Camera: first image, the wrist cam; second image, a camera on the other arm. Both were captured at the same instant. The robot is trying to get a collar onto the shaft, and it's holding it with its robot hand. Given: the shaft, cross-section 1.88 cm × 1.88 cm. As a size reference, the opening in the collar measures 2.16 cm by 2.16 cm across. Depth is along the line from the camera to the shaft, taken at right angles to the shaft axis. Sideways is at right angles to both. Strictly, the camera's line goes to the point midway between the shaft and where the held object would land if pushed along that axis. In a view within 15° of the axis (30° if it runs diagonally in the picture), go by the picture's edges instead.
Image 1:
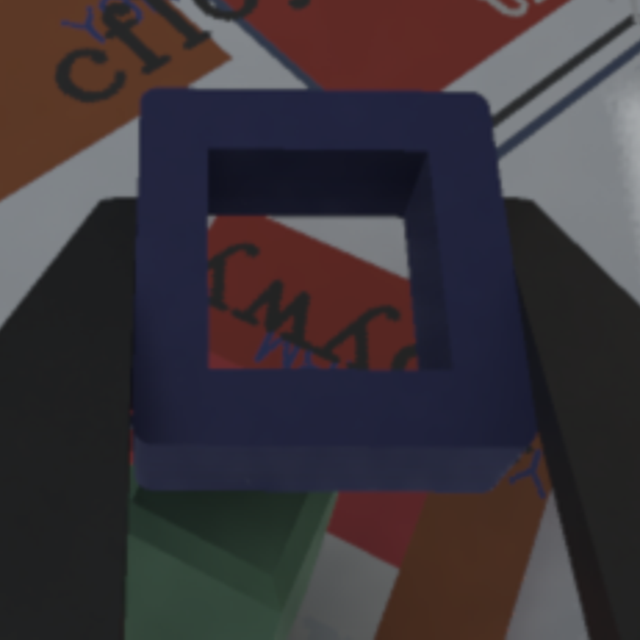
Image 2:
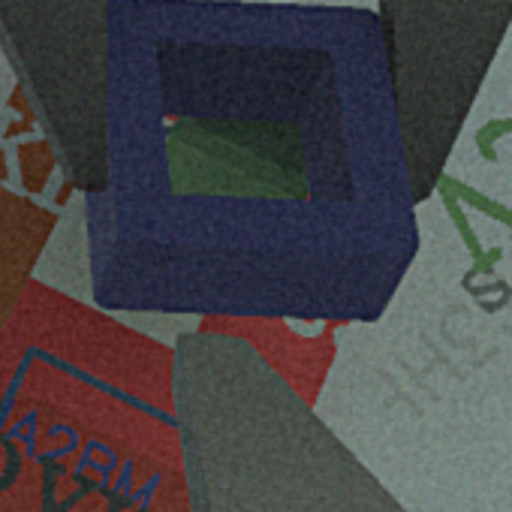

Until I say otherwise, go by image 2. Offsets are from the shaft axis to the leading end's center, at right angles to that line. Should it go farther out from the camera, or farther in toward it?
Farther out from the camera, 16.3 mm.

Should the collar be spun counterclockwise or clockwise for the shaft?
Clockwise

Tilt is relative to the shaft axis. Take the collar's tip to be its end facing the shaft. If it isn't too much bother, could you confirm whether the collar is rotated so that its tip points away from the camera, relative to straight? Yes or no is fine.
No

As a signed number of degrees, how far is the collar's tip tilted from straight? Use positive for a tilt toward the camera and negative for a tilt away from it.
+10°
